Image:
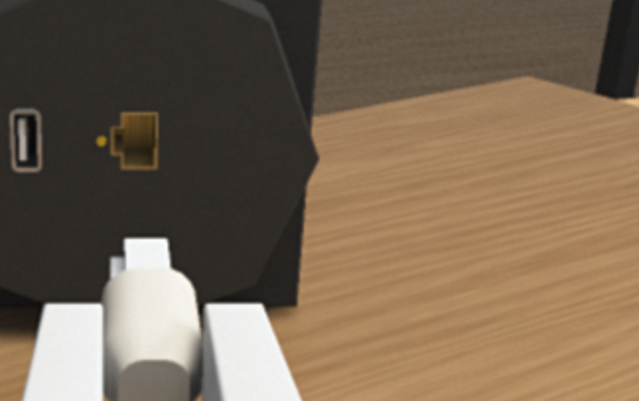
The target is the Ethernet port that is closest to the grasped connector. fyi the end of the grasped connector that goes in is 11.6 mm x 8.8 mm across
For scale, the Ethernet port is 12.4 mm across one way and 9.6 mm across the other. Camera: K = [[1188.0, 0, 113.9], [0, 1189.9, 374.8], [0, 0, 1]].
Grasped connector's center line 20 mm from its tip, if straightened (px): [149, 325]
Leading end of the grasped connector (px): [145, 271]
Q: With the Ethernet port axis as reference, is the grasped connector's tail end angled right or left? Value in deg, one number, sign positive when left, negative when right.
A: 0
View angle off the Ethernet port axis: 17 degrees
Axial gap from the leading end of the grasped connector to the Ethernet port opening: 87.5 mm
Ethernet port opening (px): [139, 141]
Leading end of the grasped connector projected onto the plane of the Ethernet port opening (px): [133, 119]
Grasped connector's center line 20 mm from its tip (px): [149, 325]
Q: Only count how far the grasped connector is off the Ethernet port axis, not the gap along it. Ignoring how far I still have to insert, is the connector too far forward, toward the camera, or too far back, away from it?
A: It's too far forward.
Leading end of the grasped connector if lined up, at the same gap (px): [152, 299]
